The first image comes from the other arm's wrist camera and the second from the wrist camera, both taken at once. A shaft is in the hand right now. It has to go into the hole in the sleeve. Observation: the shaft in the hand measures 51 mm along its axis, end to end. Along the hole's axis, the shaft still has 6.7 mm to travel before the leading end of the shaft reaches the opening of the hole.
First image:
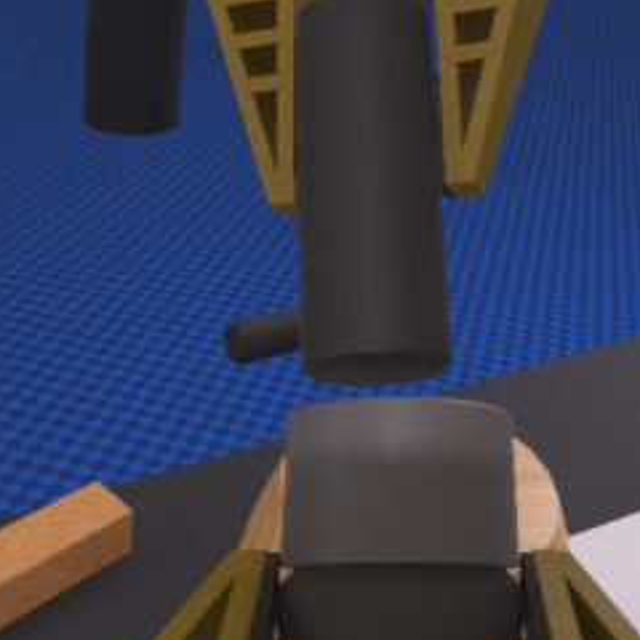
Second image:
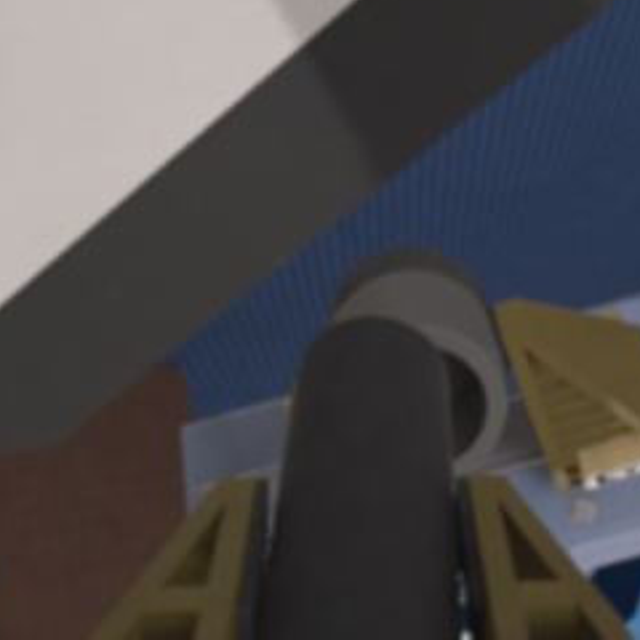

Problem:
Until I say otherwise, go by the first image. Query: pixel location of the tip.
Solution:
x=377, y=375
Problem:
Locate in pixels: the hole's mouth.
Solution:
x=400, y=417
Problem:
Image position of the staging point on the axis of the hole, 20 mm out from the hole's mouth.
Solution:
x=400, y=242
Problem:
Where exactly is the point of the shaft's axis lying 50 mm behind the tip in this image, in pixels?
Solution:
x=362, y=18
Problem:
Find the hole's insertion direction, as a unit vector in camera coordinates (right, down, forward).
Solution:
[0.00, 0.88, -0.47]
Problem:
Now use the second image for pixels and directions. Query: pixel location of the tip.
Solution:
x=372, y=375
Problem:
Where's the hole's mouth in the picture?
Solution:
x=415, y=409
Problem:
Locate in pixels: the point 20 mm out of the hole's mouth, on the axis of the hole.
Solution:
x=423, y=518
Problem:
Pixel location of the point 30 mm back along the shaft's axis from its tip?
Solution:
x=362, y=576
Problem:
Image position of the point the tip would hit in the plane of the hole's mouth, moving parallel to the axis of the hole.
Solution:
x=372, y=345
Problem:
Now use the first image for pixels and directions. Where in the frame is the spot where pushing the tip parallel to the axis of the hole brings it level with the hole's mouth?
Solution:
x=377, y=433
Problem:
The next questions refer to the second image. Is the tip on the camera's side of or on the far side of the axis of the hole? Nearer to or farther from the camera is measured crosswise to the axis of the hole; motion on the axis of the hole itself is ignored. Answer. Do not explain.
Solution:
camera's side
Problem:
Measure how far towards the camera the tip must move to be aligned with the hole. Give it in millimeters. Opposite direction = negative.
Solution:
-10
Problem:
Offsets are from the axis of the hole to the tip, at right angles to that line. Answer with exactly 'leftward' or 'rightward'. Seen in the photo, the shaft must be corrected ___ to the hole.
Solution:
rightward
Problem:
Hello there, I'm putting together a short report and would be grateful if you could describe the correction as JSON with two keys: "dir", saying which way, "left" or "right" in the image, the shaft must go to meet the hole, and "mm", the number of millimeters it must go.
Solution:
{"dir": "right", "mm": 5}
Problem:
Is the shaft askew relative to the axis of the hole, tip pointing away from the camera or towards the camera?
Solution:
towards
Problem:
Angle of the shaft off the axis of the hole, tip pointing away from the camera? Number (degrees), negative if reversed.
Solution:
-3
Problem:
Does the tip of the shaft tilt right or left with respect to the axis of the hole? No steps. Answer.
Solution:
right
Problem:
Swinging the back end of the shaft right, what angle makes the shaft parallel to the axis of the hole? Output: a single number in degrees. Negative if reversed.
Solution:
2
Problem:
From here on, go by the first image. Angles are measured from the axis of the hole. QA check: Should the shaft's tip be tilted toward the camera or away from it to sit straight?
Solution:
The tip should be tilted 3° toward the camera.
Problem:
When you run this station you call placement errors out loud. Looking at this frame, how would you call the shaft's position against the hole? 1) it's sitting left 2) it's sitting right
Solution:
1
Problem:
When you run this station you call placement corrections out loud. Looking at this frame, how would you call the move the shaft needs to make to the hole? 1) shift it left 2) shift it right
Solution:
2
